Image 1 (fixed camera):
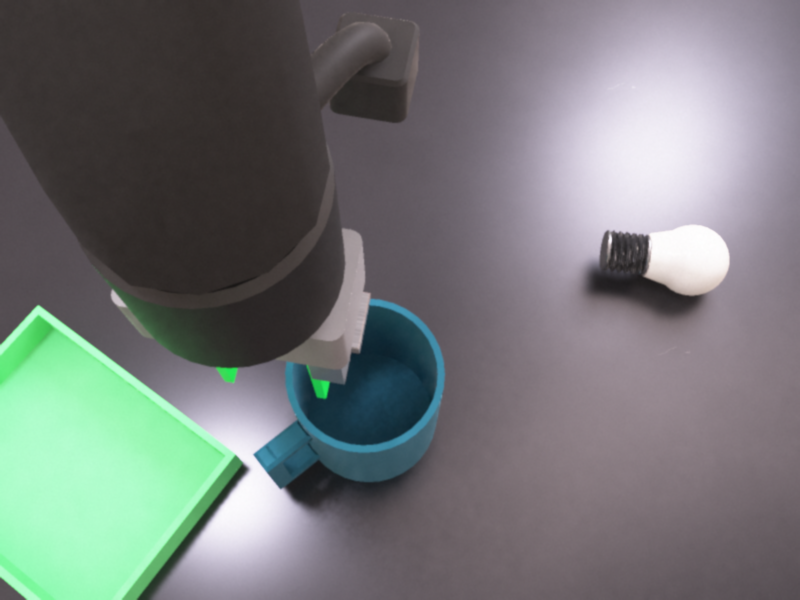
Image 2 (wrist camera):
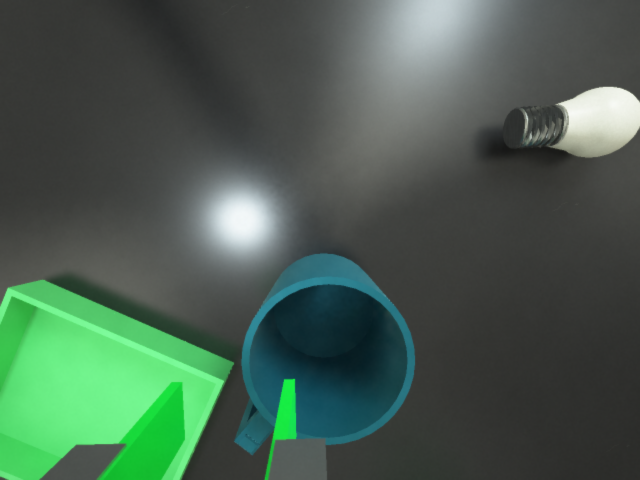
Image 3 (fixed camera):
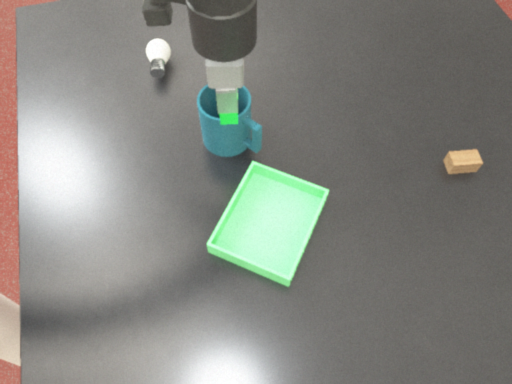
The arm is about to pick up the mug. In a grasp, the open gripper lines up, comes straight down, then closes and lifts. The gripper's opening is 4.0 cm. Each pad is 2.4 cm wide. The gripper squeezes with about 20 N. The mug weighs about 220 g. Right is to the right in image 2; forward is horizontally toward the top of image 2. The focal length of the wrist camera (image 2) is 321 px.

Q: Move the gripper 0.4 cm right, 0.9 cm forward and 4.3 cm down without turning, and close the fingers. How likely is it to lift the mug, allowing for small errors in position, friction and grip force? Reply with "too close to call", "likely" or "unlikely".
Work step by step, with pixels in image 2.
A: Open fingertips: (224, 344) and (300, 342)
Their height above the table: 6.5 cm
Way in: clear.
The fingers overlap it by 2.4 cm from their tips.
Width at the pads: 0.5 cm
Once gripped, the pads press on it about 10° from head-on.
Weight: about 220 g
Center of mass: (319, 332), 3.4 cm horizontally from the middle of where it's gripped
The pads can hold that.
Answer: likely
